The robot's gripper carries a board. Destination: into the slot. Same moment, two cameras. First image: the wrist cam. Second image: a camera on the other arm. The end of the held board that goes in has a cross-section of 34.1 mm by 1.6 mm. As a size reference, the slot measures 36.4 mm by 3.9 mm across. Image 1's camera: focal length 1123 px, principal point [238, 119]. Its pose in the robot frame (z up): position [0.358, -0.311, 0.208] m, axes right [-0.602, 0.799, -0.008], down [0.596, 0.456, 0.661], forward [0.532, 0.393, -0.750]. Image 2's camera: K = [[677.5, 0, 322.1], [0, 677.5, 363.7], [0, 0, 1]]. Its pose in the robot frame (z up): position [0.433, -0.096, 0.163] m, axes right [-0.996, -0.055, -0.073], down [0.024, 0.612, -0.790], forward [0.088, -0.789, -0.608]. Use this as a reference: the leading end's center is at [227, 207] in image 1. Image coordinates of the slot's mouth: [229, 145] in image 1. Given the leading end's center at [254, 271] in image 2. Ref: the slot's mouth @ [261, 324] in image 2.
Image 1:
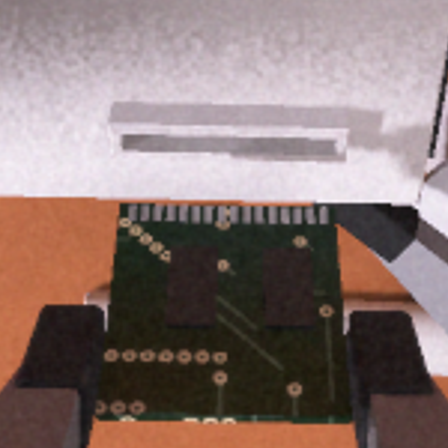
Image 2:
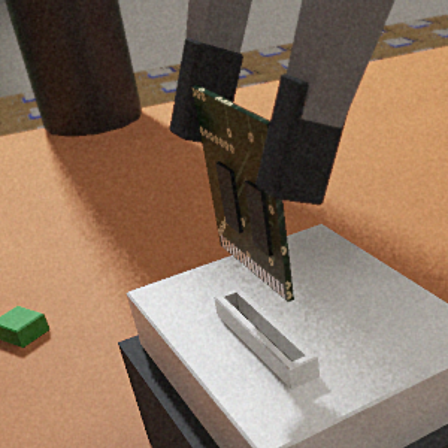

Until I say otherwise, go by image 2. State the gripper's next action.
It's lined up and straight, so guide it straight in.
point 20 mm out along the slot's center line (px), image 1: [227, 231]
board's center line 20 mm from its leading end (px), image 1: [226, 306]
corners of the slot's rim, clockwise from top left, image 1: [120, 134], [337, 138], [335, 155], [122, 151]
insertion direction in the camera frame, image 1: [0.01, -0.66, 0.75]
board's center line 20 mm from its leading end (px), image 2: [243, 192]
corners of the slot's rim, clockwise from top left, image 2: [223, 296], [236, 292], [306, 355], [291, 362]
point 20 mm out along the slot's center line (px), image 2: [250, 253]
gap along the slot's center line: 15.1 mm
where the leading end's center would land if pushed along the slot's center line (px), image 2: [262, 323]
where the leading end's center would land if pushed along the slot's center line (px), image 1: [229, 143]
